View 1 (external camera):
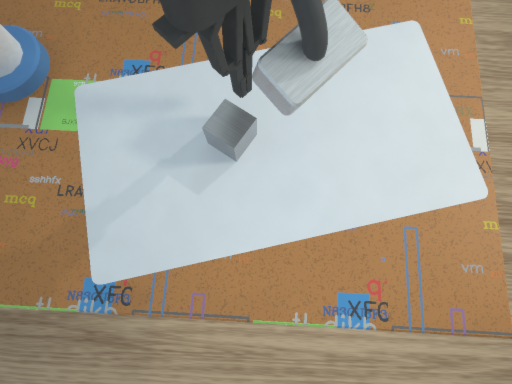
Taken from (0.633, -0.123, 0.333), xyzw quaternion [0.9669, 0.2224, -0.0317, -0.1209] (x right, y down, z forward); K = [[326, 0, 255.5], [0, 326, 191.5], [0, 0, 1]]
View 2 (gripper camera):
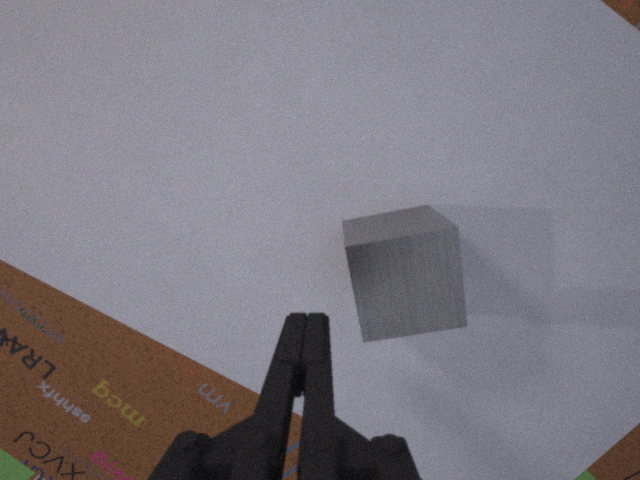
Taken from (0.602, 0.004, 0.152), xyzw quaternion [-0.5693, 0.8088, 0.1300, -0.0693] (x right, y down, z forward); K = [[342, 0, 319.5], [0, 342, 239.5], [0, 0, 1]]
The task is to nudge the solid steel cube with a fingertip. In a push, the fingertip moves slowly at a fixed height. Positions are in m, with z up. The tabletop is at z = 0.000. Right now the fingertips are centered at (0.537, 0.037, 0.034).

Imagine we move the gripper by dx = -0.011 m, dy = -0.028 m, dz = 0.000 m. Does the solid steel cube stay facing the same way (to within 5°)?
No.

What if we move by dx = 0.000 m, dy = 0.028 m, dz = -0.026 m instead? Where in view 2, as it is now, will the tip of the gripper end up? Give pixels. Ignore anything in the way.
(257, 315)

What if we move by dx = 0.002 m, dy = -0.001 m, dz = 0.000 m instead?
(308, 323)
